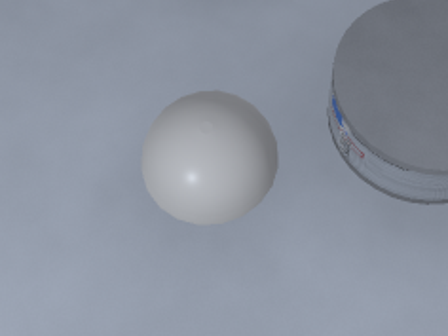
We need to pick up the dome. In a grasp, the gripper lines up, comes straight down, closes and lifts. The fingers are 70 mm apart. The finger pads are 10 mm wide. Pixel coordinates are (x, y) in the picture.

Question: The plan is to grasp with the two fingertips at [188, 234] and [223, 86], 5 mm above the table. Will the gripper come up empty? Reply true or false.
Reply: false
